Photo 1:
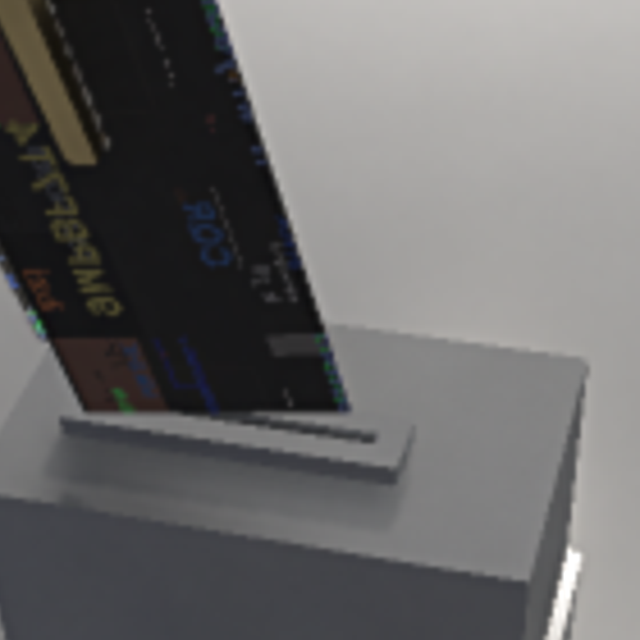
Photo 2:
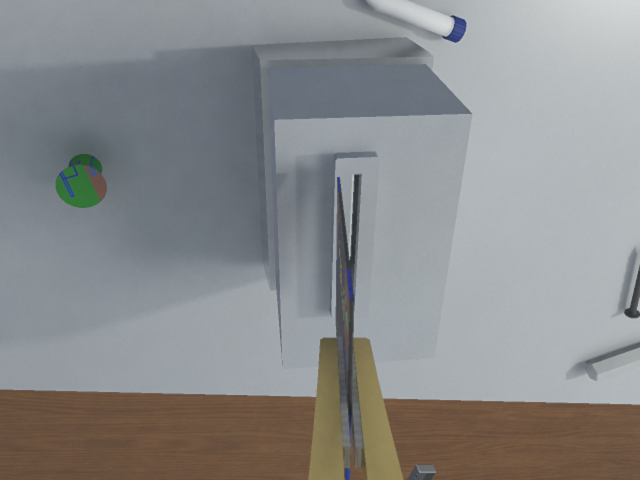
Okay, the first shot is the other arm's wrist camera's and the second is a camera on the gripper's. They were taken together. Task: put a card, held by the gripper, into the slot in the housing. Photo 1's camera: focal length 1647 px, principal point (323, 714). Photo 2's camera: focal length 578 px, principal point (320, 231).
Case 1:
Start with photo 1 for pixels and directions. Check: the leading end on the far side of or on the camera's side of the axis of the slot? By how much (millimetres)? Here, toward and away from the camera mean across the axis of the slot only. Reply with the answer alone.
camera's side, 5.7 mm
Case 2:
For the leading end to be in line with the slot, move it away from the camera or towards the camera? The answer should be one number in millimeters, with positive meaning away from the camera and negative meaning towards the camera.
5.7
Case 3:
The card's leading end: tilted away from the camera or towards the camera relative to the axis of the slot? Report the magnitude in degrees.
away, 2°
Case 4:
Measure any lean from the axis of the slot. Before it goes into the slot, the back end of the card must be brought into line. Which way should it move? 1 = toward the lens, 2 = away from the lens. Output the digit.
2
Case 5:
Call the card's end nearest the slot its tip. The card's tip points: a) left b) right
b
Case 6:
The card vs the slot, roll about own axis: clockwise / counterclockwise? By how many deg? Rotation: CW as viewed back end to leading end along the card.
0°
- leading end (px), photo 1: (214, 412)
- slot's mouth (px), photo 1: (234, 417)
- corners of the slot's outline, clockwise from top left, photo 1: (104, 394), (371, 434), (369, 441), (101, 400)
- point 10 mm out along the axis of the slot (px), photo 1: (230, 376)
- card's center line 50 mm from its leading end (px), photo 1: (122, 192)
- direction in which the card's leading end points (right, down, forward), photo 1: [0.25, 0.57, 0.78]
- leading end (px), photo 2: (337, 253)
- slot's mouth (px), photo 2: (353, 245)
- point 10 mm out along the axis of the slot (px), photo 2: (358, 261)
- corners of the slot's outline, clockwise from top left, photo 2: (354, 177), (359, 177), (352, 304), (348, 304)
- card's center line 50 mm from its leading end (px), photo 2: (343, 328)
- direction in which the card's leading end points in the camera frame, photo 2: [0.00, -0.36, 0.93]
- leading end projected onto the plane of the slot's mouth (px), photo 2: (335, 243)
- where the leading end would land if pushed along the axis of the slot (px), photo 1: (217, 438)
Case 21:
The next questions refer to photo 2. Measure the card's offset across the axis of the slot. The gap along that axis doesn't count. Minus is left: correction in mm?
6.1 mm
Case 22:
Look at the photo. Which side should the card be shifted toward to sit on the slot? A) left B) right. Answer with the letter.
B
